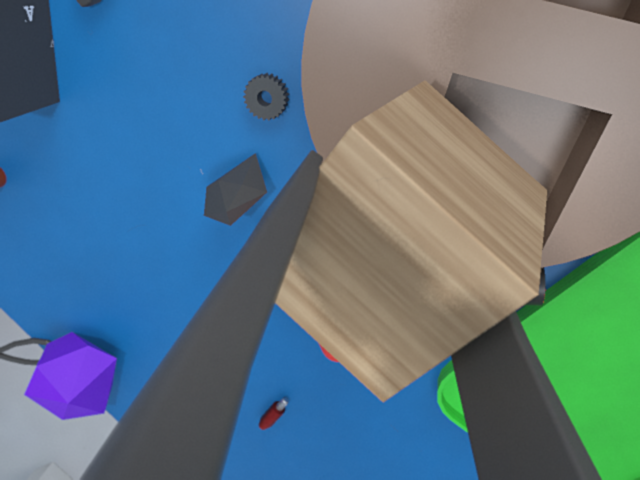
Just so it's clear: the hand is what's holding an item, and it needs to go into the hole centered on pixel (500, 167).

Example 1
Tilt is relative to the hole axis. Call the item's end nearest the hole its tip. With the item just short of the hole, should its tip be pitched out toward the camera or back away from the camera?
Out toward the camera
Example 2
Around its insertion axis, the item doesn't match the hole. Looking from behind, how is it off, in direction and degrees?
Clockwise by 24°
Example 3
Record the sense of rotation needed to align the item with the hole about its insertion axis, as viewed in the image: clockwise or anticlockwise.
anticlockwise
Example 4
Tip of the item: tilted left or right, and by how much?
Right by 11°
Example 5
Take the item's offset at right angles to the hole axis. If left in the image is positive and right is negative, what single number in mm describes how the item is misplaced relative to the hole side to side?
+28.4 mm
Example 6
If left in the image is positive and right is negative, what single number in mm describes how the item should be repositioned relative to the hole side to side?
-28.4 mm
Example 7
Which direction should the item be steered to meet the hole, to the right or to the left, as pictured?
It should be steered to the right.
